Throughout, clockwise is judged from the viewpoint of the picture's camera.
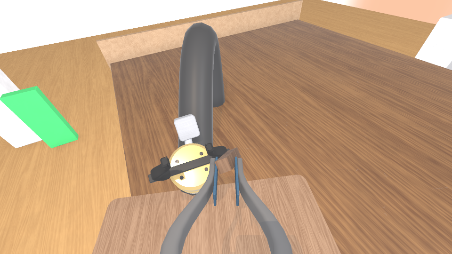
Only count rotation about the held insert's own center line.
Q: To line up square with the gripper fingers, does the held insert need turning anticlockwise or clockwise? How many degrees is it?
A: clockwise, 23°
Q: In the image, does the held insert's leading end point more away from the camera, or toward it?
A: away
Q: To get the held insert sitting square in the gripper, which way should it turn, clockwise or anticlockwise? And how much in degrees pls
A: clockwise, 23°
